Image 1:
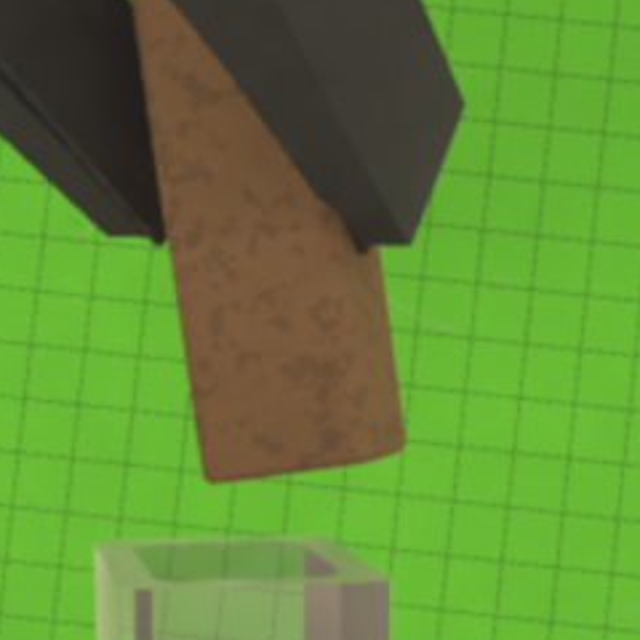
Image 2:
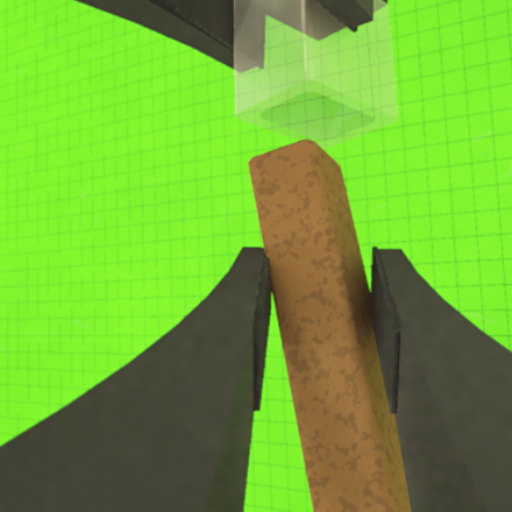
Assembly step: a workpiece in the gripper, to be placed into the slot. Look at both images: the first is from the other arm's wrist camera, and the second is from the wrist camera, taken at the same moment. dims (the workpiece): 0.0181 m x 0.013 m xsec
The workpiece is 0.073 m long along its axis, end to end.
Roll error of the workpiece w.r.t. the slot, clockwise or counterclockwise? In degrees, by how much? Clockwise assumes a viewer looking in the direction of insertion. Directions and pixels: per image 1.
Clockwise, 23 deg
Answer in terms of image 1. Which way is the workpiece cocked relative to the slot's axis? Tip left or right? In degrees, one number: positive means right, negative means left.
8
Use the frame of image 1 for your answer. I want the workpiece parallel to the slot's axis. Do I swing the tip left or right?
Left
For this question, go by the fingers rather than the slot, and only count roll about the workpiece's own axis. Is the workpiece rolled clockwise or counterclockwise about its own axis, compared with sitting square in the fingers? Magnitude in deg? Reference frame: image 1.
Counterclockwise, 21 deg
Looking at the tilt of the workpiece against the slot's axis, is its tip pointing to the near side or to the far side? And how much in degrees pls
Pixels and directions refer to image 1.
Near side, 4 deg
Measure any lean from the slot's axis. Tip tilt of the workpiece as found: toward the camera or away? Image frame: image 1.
As found, the tip is tilted 4° toward the camera.
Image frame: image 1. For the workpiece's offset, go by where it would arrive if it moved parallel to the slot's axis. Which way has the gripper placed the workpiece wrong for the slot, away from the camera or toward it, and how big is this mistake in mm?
Away from the camera, 1.0 mm.
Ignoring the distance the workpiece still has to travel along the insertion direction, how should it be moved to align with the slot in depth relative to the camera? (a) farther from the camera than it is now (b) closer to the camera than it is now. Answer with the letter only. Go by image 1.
b
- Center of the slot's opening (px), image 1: (232, 559)
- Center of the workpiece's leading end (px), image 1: (310, 467)
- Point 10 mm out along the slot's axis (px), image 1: (231, 428)
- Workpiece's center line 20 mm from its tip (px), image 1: (272, 204)
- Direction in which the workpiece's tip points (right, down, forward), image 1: [0.15, 0.99, 0.08]
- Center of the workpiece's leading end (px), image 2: (295, 162)
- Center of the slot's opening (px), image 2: (317, 117)
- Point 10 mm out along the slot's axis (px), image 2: (320, 169)
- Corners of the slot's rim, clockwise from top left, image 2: (253, 115), (309, 89), (380, 120), (325, 142)
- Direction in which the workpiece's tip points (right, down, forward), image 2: [-0.19, -0.92, 0.35]
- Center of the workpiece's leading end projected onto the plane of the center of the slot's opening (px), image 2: (294, 128)
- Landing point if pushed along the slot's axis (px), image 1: (310, 557)
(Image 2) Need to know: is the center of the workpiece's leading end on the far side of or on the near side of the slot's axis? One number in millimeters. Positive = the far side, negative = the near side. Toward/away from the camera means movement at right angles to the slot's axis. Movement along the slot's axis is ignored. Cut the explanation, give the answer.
4.1
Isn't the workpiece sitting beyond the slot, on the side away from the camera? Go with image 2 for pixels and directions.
Yes
